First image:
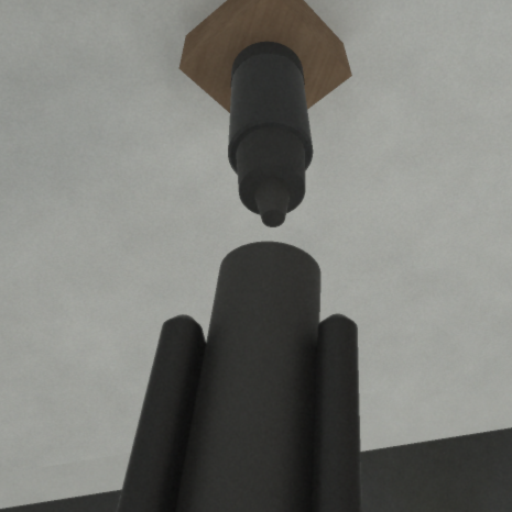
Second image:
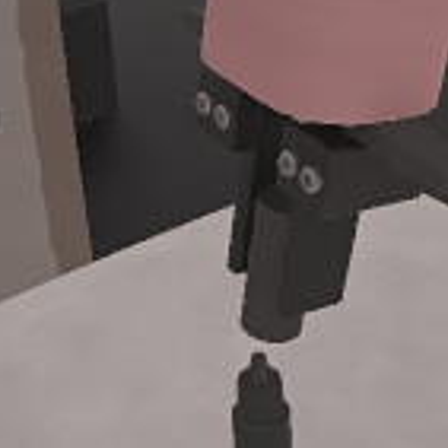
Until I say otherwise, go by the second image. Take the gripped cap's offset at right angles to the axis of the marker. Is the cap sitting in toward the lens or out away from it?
out
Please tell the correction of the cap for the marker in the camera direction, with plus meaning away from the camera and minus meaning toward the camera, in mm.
-1.3 mm
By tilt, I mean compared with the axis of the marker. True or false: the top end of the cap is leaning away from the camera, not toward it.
False
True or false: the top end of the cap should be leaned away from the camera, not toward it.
True
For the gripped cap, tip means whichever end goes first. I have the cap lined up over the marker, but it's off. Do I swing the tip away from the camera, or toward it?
Toward the camera.
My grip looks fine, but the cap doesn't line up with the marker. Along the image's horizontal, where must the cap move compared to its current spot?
To the left of it.
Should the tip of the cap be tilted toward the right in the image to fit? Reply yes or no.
yes
